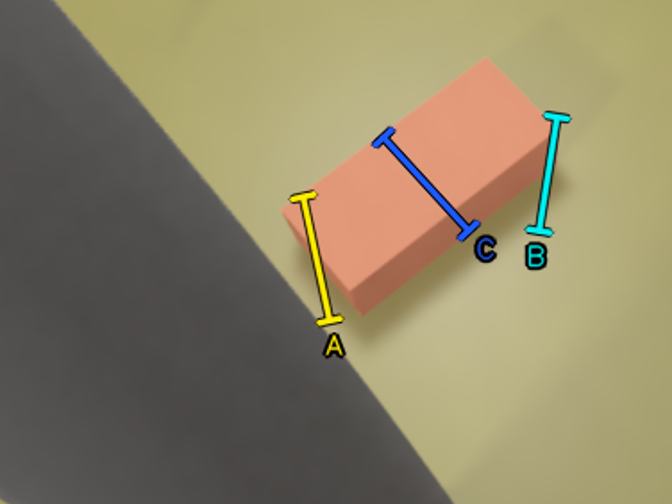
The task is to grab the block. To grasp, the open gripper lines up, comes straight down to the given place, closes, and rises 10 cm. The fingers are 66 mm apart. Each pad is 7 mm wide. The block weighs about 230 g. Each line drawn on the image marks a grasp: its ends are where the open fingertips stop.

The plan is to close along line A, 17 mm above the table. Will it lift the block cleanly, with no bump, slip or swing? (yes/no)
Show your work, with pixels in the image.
Open fingertips: (303, 196) and (329, 320)
Way in: clear.
The fingers overlap it by 21 mm from their tips.
They meet a corner or a slope.
That's too steep for friction to hold.
Answer: no
